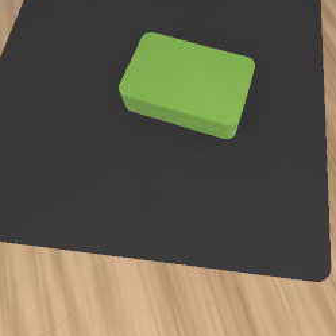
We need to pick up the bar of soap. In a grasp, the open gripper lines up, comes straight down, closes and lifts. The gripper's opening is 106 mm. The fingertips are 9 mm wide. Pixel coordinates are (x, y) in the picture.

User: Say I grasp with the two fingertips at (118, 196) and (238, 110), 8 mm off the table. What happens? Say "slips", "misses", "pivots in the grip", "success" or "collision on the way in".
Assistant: collision on the way in
